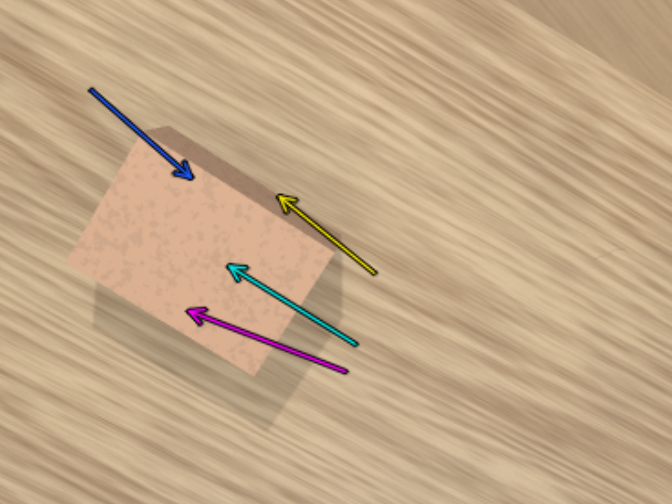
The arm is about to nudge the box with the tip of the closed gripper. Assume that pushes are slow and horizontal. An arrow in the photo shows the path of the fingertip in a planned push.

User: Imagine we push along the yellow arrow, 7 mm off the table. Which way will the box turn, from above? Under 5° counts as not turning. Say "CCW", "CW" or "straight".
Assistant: CCW
